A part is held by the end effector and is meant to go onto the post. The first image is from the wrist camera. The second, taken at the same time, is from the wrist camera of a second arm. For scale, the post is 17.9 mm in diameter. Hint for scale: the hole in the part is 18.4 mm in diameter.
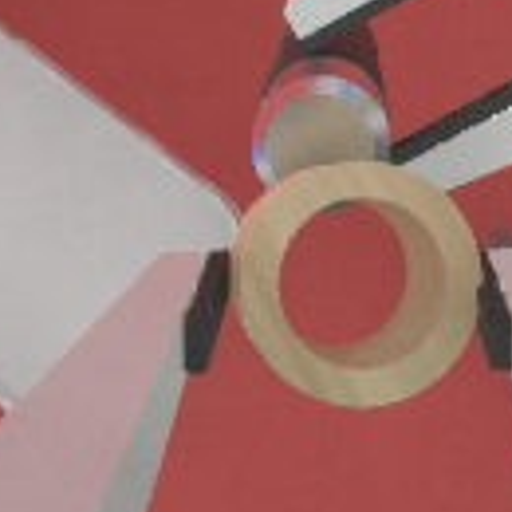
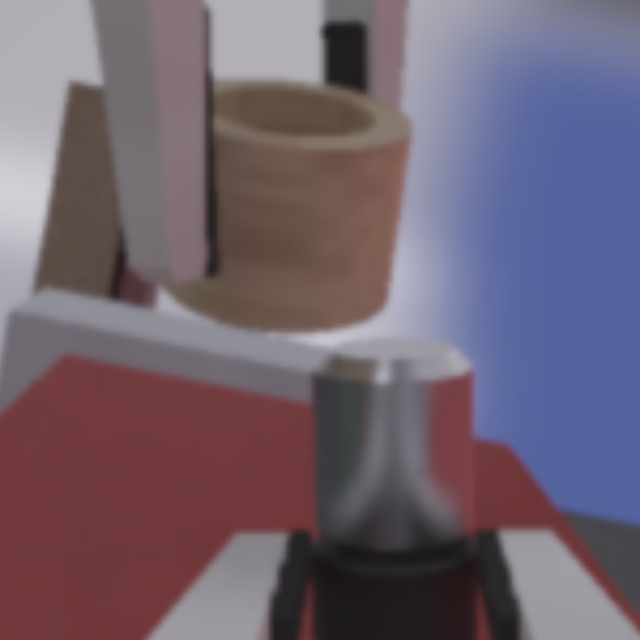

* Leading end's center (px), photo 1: [334, 271]
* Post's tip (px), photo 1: [320, 147]
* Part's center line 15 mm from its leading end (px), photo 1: [355, 279]
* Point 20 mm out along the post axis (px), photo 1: [317, 186]
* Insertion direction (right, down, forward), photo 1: [0.02, -0.19, 0.98]
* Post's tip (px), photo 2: [392, 347]
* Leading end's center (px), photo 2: [274, 285]
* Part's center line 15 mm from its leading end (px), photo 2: [286, 158]
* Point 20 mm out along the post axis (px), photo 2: [390, 164]
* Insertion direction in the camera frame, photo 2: [0.01, 0.98, 0.20]
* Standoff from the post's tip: 0.63 cm
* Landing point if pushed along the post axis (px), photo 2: [275, 340]
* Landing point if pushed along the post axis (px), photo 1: [335, 255]

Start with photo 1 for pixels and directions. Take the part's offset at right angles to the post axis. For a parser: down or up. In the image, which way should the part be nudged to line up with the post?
up

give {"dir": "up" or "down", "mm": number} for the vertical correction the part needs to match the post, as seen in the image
{"dir": "up", "mm": 14.3}

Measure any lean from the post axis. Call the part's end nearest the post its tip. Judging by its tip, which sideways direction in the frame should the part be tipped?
Right

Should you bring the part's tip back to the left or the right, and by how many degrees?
The right, 9°

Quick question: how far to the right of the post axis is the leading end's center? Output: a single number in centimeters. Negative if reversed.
0.19

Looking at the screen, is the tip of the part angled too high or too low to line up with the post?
Too low

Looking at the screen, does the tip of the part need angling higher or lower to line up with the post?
Higher

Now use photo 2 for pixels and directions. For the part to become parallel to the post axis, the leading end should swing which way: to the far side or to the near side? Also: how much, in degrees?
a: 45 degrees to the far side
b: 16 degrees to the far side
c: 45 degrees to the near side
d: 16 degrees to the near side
d

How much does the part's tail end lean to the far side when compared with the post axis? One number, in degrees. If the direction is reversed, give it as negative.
-16

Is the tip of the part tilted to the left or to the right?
The tip is tilted to the left.

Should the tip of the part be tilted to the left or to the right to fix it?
The tip should be tilted to the right.

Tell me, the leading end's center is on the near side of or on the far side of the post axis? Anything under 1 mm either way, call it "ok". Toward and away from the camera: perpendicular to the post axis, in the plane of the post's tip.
Far side

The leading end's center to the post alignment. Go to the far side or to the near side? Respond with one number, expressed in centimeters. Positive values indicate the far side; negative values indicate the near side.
-0.61
